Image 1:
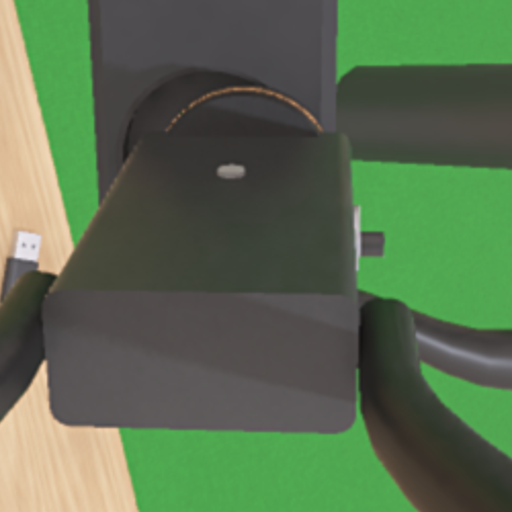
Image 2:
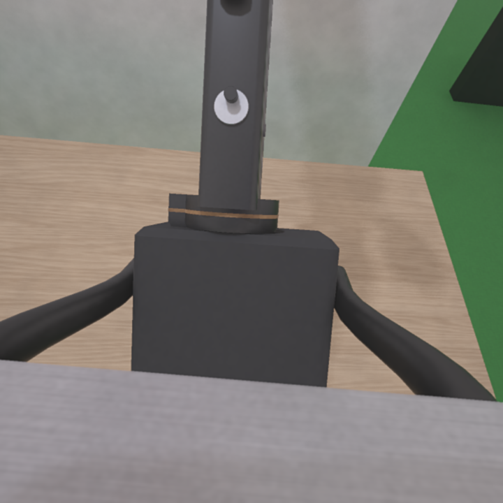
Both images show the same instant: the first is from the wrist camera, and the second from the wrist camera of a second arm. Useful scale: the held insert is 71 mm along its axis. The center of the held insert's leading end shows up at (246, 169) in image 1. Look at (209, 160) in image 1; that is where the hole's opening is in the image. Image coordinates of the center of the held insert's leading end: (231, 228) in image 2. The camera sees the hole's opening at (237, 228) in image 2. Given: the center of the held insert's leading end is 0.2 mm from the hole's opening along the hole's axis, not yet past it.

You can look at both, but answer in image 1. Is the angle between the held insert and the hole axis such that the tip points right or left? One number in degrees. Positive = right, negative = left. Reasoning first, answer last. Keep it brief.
Tip at (246, 169)
50 mm back along its center line: (218, 287)
If it were straight, that would be at (218, 286)
The difference has a component of 0.3 px right
At about 8.44 px/mm, that's 0.3 / 8.44 = 0.0 mm
Its back end leans asin(0.0 / 50) = 0° that way
Answer: 0
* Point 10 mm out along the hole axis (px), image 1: (203, 178)
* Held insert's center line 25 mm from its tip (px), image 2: (235, 143)
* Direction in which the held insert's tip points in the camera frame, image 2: [-0.06, 0.99, 0.13]
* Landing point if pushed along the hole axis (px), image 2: (231, 229)
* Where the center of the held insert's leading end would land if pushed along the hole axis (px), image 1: (247, 168)
